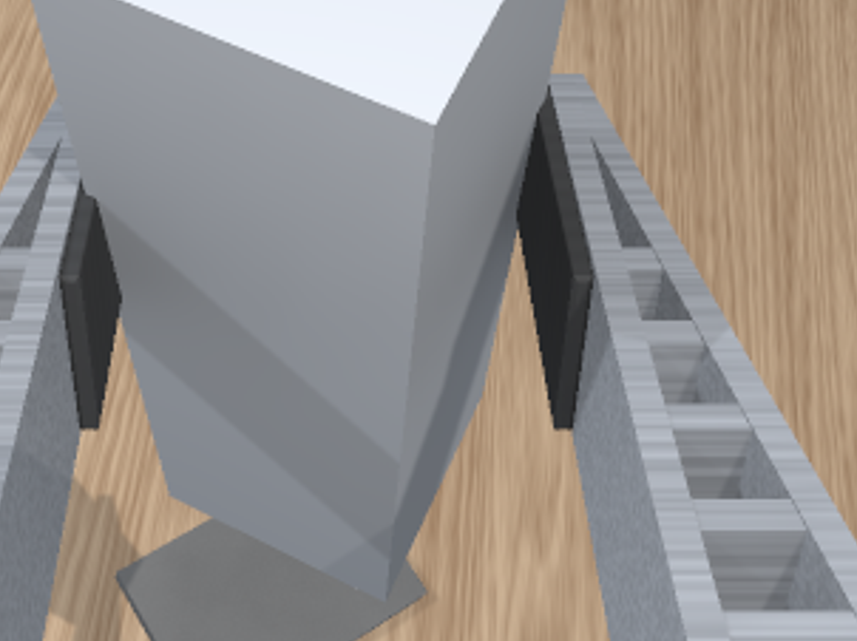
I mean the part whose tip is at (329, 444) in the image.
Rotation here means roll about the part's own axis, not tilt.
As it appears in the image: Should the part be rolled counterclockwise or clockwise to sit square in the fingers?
counterclockwise

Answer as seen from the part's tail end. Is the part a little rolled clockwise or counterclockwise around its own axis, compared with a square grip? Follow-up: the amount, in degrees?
26° clockwise
